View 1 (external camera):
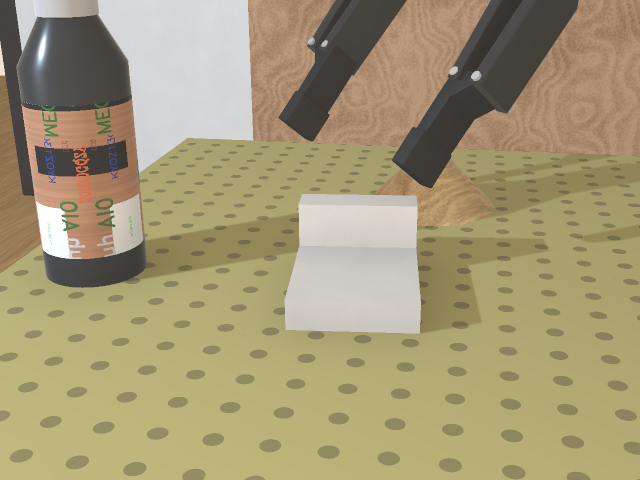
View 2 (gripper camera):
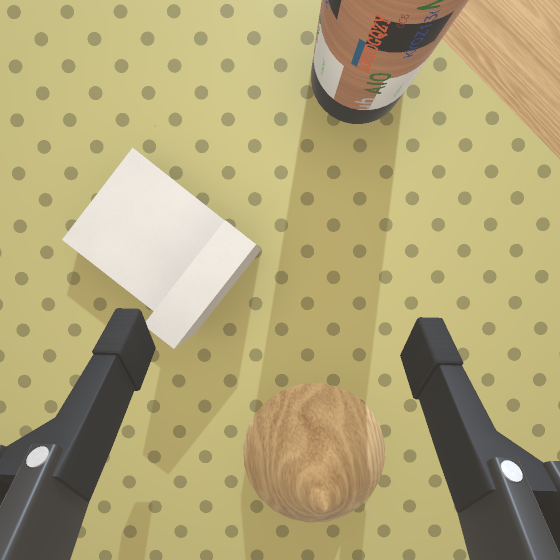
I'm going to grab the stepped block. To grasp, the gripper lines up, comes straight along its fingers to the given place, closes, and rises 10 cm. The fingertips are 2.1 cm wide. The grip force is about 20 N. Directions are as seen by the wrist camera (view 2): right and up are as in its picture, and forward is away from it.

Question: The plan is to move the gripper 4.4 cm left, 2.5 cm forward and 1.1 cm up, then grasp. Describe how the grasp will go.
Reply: It's held firmly, and lifts cleanly.

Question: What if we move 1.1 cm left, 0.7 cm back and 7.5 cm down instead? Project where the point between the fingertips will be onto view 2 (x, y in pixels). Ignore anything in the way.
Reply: (246, 545)

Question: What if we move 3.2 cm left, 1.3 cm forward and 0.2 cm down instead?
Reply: (203, 334)

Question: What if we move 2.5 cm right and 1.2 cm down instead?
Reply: (344, 365)

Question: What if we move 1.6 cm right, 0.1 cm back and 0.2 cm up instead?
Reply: (319, 328)

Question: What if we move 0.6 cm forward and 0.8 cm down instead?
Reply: (278, 350)
